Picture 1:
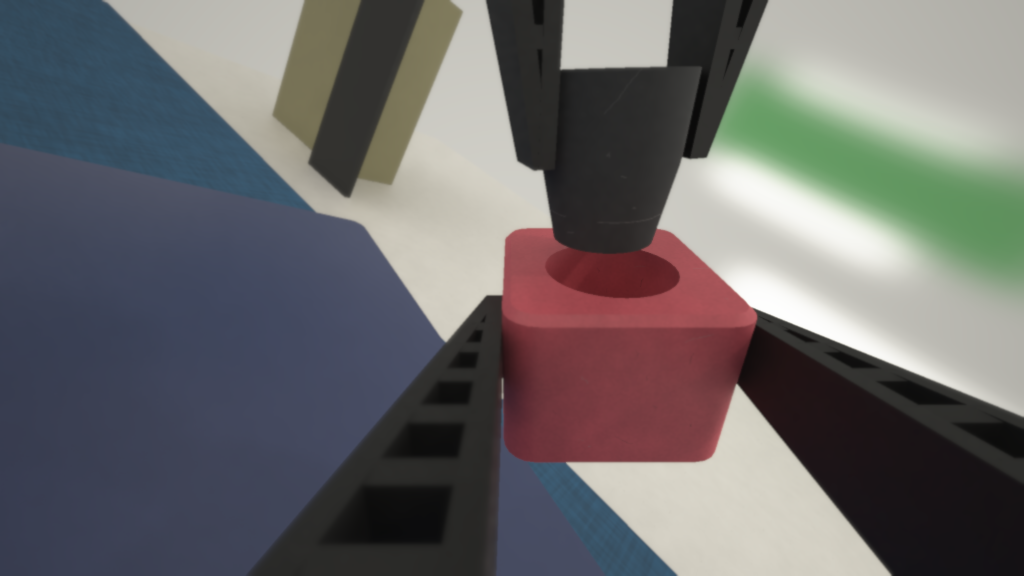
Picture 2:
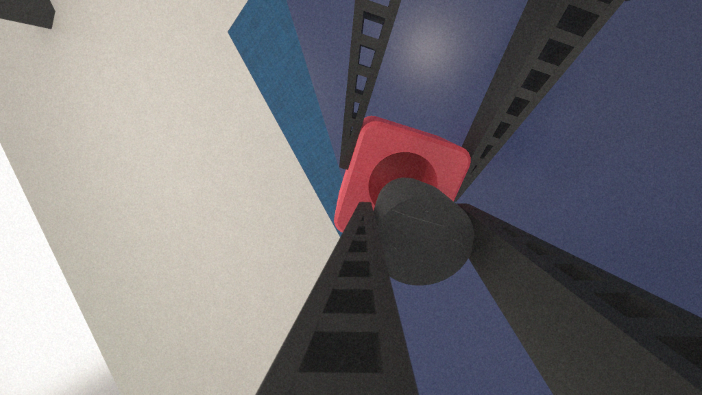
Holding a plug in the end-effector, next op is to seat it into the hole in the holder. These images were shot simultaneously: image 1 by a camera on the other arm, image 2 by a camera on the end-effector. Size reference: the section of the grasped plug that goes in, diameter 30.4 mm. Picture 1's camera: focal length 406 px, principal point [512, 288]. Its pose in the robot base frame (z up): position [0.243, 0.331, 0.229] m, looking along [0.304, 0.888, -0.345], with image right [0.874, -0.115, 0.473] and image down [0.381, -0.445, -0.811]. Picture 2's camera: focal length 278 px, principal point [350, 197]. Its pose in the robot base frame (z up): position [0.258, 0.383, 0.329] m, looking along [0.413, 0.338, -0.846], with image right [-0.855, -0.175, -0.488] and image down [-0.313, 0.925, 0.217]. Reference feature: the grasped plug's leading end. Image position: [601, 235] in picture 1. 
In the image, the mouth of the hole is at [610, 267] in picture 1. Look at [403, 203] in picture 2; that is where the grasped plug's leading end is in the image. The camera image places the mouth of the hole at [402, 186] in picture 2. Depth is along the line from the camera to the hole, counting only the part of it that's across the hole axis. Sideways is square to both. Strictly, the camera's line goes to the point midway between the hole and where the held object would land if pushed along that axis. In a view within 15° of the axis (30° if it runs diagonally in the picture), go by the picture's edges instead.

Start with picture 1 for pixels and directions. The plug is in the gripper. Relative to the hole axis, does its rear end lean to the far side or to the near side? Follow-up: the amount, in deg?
1 degree to the near side
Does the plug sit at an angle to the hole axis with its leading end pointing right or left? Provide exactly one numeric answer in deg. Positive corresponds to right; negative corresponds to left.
1
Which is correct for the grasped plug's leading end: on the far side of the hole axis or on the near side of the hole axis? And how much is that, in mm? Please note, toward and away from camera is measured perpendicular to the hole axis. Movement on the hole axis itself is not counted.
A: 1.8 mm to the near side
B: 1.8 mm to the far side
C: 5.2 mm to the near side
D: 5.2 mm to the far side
D
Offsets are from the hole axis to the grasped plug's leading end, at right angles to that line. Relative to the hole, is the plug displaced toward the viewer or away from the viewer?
Away from the viewer
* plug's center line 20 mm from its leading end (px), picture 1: [609, 150]
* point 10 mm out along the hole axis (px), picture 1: [615, 227]
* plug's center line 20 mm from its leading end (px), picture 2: [412, 222]
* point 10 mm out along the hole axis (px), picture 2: [406, 193]
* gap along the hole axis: 6.0 mm
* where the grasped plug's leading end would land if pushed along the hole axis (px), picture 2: [401, 198]
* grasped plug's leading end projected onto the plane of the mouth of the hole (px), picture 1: [599, 258]
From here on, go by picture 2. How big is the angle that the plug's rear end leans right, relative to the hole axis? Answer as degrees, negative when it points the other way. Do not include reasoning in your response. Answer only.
1
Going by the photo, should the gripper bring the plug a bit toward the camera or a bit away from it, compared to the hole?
A bit toward the camera, 5.2 mm.
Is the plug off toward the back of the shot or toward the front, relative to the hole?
Toward the back
